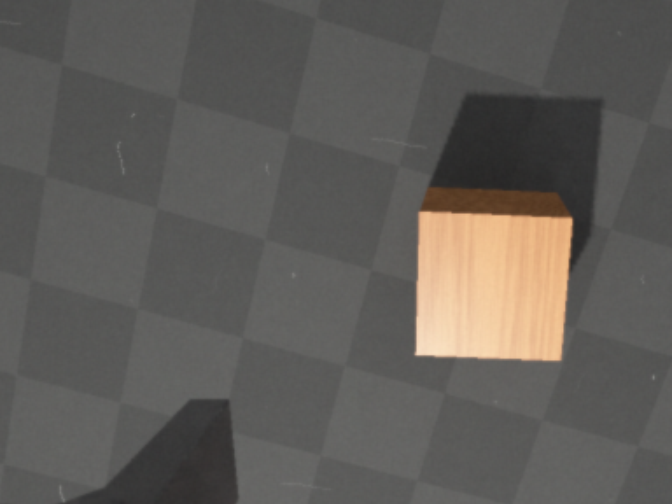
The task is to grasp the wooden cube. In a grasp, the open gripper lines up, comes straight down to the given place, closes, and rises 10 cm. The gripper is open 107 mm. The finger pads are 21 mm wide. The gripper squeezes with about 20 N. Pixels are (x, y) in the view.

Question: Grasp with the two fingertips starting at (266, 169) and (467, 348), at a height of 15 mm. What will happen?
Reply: A finger catches its edge, and pushes it aside.
